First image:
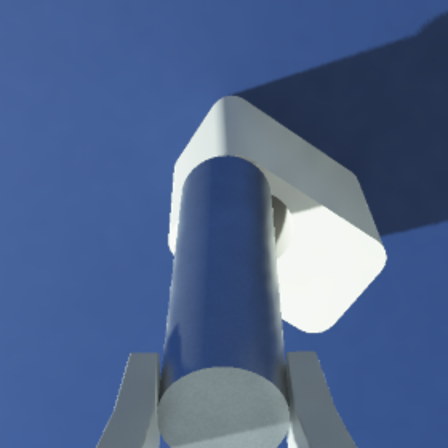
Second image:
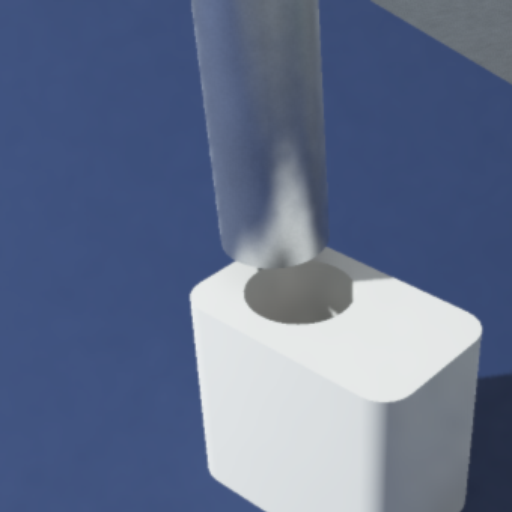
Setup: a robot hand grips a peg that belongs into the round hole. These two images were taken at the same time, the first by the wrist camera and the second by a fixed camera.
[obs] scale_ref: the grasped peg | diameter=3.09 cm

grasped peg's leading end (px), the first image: (226, 198)
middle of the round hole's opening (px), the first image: (250, 230)
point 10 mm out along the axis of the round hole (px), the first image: (251, 243)
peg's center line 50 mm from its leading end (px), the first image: (225, 274)
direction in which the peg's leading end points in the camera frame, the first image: [0.03, -0.63, 0.78]
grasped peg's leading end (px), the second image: (275, 236)
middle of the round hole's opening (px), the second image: (299, 291)
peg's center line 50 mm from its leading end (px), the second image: (261, 74)
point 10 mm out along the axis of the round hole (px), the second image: (298, 261)
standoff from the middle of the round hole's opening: 7.3 mm
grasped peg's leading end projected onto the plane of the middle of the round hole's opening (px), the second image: (276, 258)
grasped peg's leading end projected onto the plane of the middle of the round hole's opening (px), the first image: (225, 190)
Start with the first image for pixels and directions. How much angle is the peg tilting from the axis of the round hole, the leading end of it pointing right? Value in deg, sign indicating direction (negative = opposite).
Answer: +1.7
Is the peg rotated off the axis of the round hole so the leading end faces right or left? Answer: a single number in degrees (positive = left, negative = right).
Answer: -1.7
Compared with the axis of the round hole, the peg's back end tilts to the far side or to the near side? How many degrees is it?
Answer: far side, 1.8°
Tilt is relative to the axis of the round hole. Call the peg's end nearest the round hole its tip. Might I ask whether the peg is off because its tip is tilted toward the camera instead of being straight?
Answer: Yes
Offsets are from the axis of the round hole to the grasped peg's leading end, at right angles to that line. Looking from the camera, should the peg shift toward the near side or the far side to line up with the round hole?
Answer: Far side
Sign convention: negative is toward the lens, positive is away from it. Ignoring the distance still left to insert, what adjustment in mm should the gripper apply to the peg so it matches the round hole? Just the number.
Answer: 16.3
